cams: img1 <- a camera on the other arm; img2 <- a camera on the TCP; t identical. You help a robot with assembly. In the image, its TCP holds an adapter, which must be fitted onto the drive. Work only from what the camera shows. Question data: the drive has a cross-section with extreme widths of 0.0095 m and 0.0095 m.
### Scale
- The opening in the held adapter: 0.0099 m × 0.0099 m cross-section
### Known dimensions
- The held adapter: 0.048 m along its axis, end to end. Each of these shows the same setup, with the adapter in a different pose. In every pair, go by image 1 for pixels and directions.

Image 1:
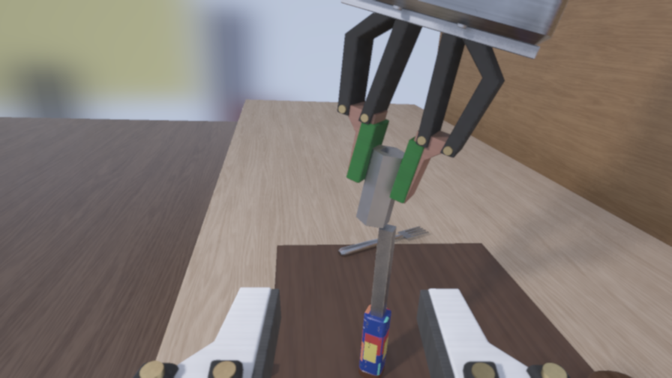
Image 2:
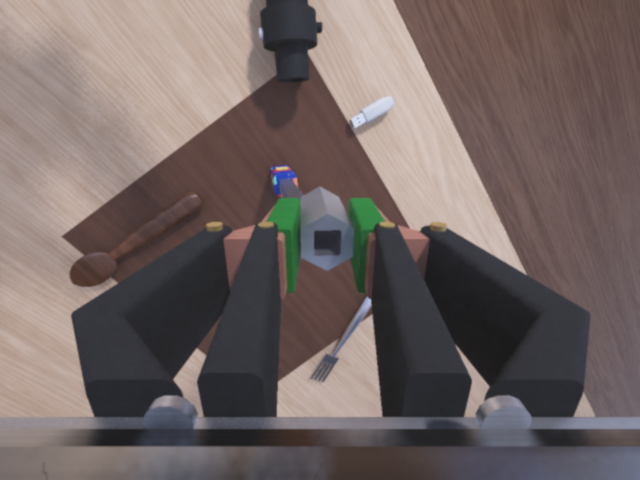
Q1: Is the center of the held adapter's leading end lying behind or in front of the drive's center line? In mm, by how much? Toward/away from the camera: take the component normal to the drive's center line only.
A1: 3.1 mm behind

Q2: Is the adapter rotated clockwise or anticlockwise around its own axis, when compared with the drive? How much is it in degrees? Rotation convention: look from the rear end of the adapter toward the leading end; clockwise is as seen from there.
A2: 4 degrees clockwise
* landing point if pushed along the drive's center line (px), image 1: [372, 223]
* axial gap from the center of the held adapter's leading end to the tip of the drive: 3.0 mm

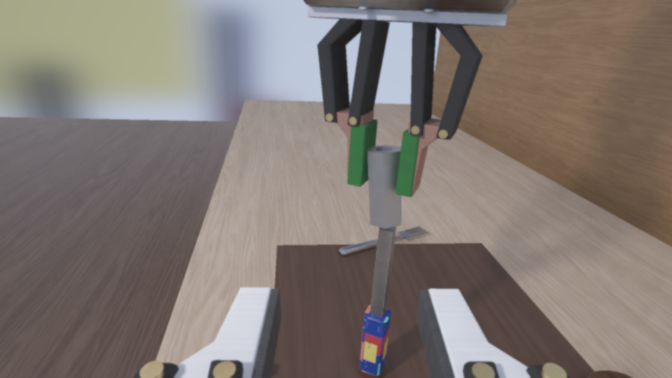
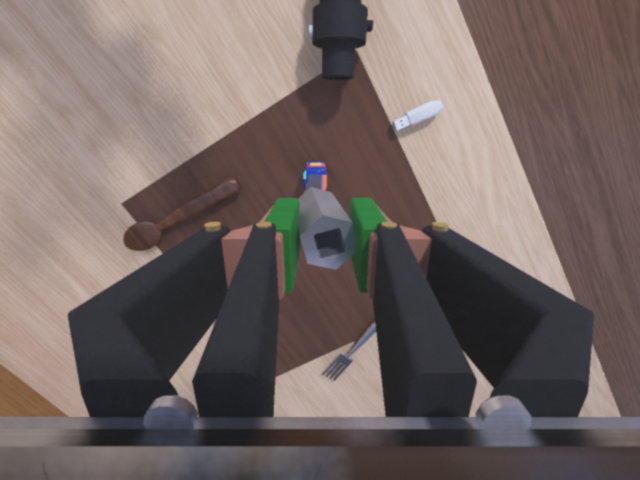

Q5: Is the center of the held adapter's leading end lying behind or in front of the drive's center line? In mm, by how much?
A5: 0.8 mm behind

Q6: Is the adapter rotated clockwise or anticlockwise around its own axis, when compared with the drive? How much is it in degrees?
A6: 13 degrees anticlockwise
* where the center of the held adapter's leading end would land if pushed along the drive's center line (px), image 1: [385, 226]
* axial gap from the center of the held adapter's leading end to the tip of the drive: 3.7 mm

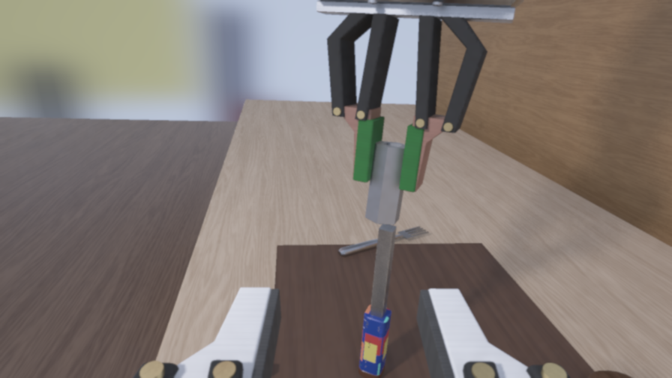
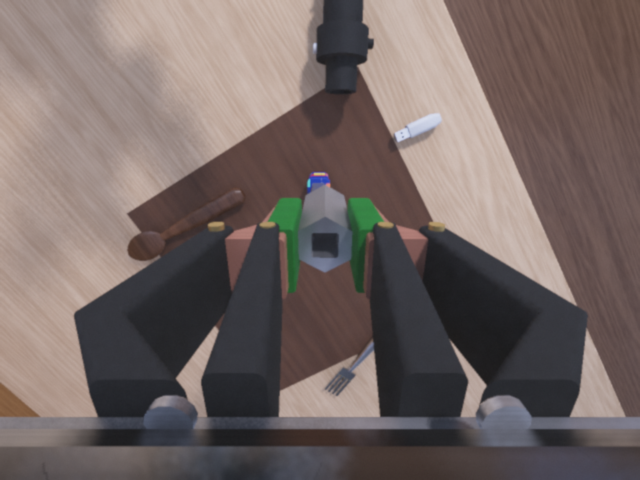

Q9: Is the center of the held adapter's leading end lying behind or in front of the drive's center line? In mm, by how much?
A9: 1.6 mm in front

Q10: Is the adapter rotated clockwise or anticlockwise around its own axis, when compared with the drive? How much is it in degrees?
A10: 0 degrees
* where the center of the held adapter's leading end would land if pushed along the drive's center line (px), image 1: [381, 227]
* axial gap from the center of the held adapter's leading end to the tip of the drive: 6.6 mm

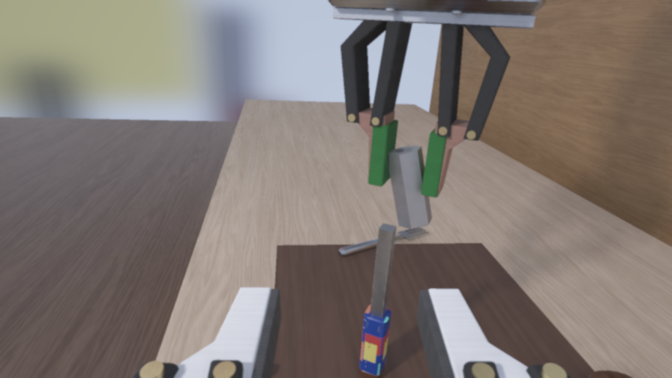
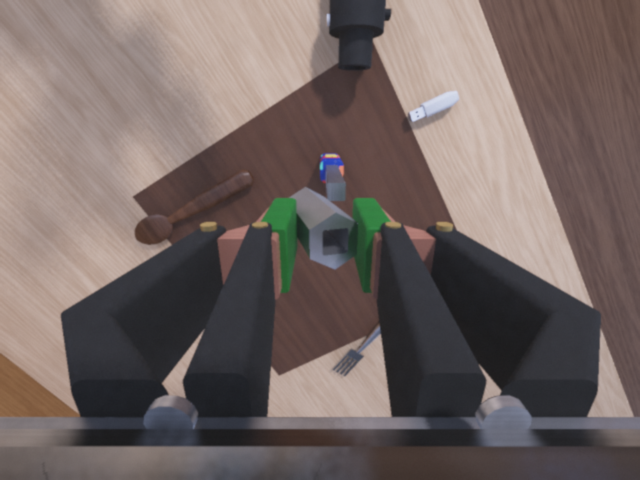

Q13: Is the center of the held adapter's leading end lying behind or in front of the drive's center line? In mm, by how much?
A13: 4.1 mm behind

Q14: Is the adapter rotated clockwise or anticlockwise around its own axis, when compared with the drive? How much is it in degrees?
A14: 0 degrees
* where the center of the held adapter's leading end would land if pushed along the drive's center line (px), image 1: [414, 228]
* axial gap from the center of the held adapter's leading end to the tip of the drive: 4.6 mm

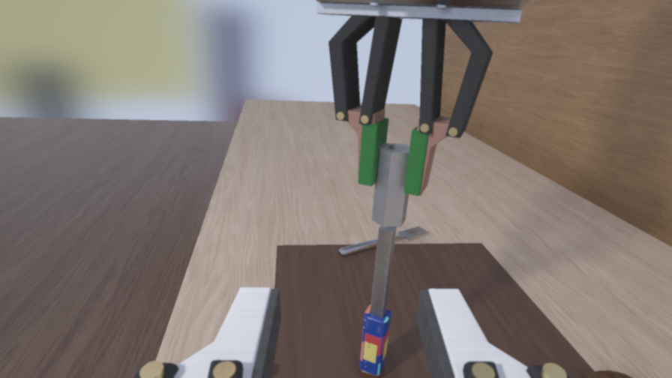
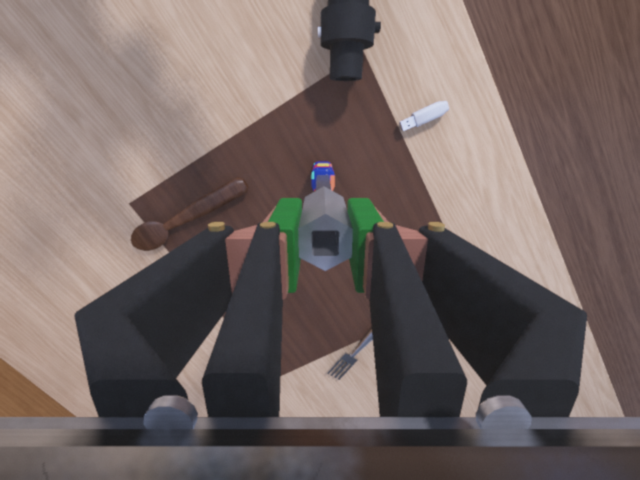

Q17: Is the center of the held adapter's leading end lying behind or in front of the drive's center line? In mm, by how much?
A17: 0.0 mm

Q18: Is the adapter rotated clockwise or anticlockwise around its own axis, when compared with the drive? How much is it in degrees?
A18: 0 degrees
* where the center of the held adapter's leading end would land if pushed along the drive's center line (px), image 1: [387, 227]
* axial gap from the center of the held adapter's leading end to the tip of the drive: 5.5 mm

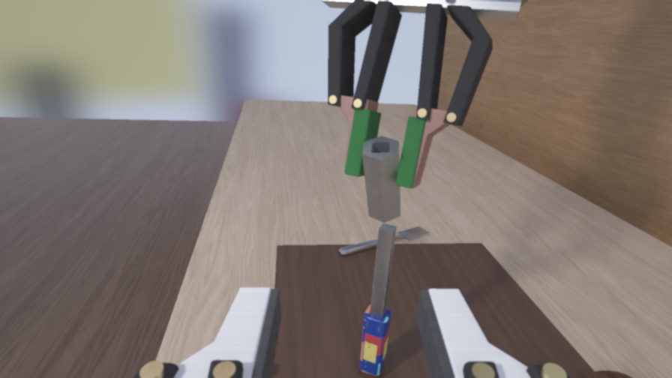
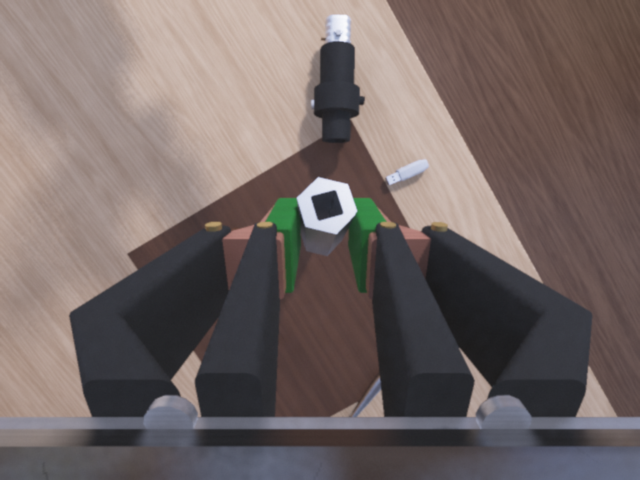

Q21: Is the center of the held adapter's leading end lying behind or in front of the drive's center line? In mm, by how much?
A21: 4.3 mm in front

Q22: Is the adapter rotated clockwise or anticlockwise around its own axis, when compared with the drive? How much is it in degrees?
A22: 16 degrees anticlockwise
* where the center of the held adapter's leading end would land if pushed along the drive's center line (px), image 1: [382, 230]
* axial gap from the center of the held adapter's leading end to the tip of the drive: 14.0 mm
